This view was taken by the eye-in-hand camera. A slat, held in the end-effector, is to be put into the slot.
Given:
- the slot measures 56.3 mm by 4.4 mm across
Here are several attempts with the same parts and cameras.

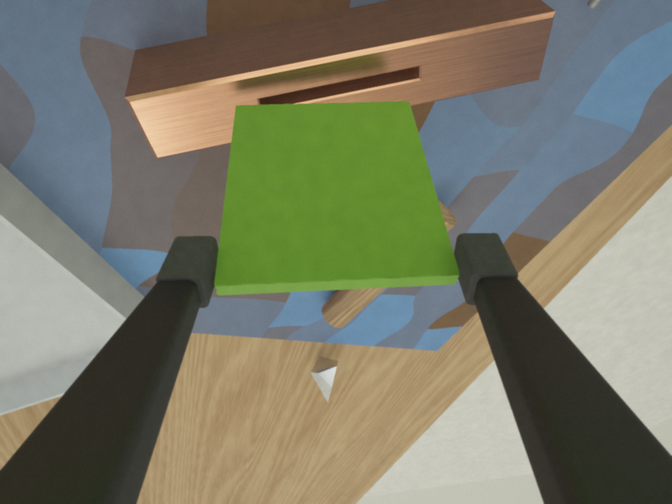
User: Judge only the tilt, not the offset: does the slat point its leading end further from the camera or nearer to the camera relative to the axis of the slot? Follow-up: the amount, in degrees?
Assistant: 1° nearer
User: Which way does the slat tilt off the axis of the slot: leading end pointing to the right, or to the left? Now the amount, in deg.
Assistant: 8° right
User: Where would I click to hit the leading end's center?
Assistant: (323, 108)
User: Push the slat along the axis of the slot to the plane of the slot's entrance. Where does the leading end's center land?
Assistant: (317, 91)
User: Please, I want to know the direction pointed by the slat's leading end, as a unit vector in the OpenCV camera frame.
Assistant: [-0.07, -0.78, 0.62]

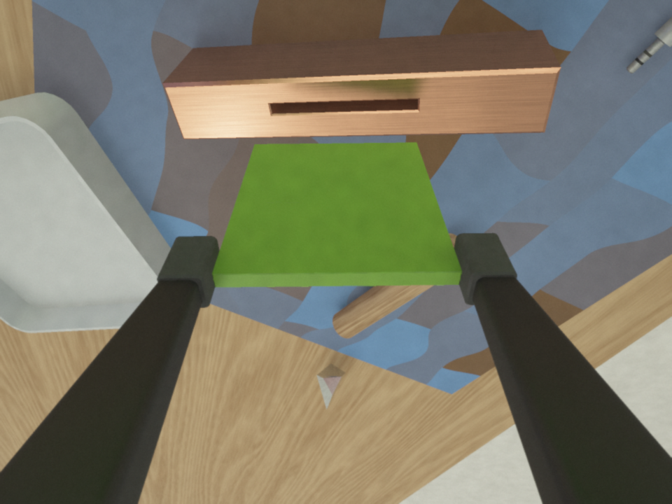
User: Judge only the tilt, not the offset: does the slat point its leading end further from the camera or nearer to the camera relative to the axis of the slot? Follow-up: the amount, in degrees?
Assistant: 10° further
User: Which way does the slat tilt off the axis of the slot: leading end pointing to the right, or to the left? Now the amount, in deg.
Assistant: 6° left
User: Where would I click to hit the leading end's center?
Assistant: (335, 148)
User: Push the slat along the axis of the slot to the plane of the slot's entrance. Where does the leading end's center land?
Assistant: (343, 115)
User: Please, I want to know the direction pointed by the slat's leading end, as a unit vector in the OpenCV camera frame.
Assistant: [-0.01, -0.60, 0.80]

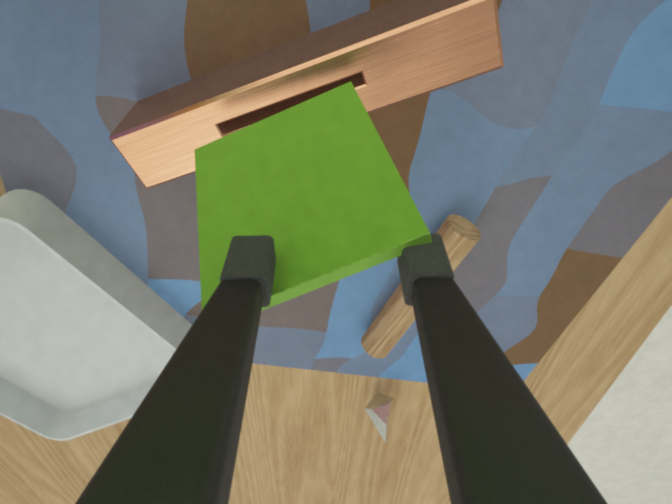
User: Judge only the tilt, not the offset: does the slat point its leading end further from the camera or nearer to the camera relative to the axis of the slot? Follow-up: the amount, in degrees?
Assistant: 4° nearer
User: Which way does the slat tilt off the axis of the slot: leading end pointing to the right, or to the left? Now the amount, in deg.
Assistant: 14° left
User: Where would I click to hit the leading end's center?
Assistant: (273, 120)
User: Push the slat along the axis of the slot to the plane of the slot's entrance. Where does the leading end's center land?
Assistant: (278, 100)
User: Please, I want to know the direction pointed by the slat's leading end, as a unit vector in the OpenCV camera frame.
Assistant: [-0.23, -0.72, 0.65]

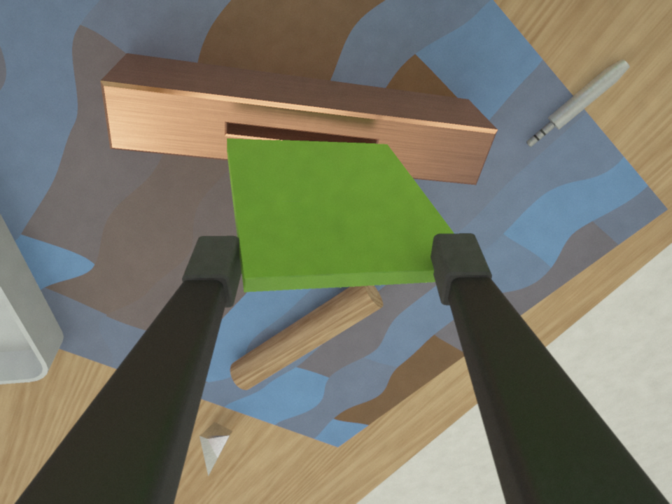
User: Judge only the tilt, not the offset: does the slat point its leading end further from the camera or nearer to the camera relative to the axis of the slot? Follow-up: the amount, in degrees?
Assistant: 1° nearer
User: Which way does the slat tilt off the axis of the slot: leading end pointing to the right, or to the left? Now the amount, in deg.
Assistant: 8° left
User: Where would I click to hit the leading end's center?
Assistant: (310, 146)
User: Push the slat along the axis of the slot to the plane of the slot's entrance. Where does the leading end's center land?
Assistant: (307, 129)
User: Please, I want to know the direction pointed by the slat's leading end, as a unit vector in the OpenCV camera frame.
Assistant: [-0.24, -0.61, 0.76]

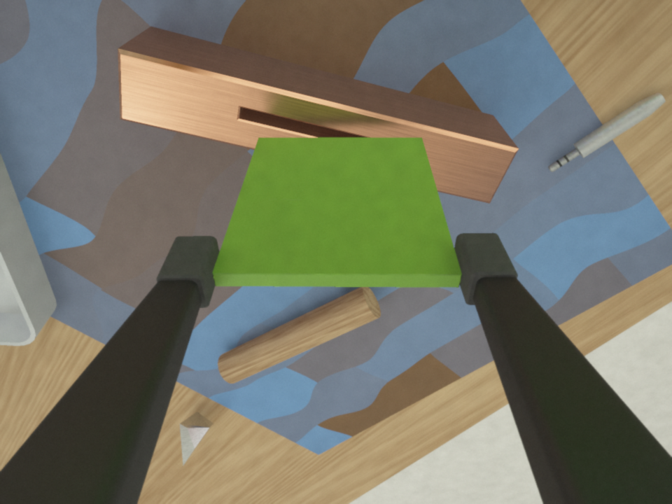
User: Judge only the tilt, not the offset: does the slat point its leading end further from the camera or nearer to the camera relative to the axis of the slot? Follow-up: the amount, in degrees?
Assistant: 2° nearer
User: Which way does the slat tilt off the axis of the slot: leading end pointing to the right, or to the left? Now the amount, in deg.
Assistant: 1° right
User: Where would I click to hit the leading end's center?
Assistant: (340, 142)
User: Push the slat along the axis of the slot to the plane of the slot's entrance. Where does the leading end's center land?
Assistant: (339, 131)
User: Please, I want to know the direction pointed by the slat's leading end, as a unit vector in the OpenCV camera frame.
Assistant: [0.02, -0.63, 0.77]

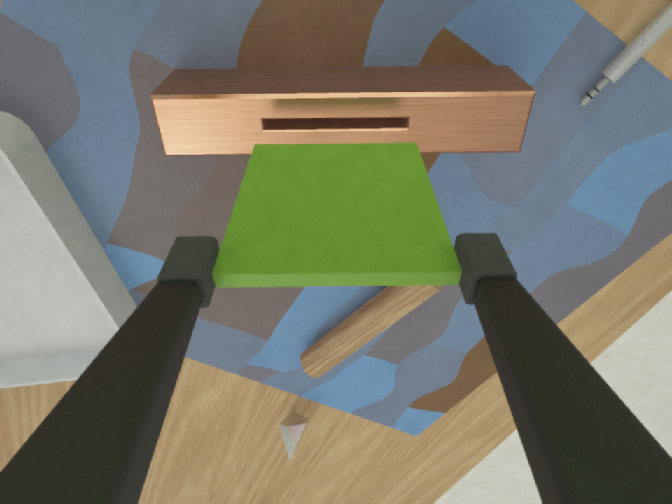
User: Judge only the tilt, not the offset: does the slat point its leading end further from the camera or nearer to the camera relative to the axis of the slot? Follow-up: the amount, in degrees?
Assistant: 0°
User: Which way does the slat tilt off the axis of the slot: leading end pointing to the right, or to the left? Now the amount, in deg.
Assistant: 0°
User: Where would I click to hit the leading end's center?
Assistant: (335, 148)
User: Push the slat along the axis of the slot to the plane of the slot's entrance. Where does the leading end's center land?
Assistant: (335, 124)
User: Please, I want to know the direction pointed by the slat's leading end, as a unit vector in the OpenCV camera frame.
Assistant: [-0.01, -0.60, 0.80]

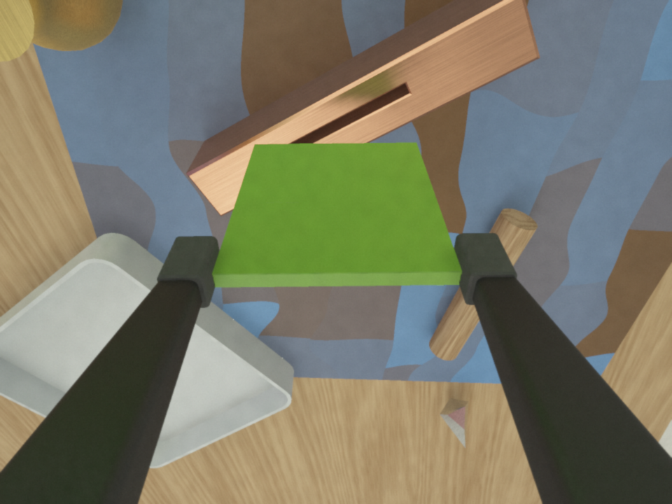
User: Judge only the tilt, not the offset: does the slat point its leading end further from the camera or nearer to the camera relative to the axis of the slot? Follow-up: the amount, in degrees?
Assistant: 0°
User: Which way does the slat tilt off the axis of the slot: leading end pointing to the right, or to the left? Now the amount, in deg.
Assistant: 0°
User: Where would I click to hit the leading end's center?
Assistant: (335, 148)
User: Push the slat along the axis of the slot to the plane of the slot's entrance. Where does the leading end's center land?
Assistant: (335, 120)
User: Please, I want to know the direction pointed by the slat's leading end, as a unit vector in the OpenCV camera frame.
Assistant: [-0.01, -0.60, 0.80]

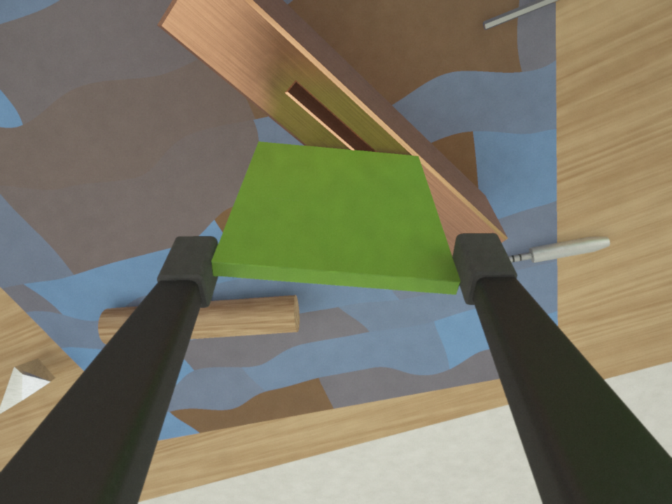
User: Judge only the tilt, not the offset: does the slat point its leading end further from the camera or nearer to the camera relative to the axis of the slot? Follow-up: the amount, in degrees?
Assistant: 2° further
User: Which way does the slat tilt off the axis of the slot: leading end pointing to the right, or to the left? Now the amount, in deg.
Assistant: 1° right
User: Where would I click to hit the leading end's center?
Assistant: (338, 153)
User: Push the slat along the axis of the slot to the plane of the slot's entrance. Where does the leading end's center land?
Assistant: (338, 153)
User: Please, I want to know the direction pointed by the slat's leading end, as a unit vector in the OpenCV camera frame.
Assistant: [0.01, -0.58, 0.82]
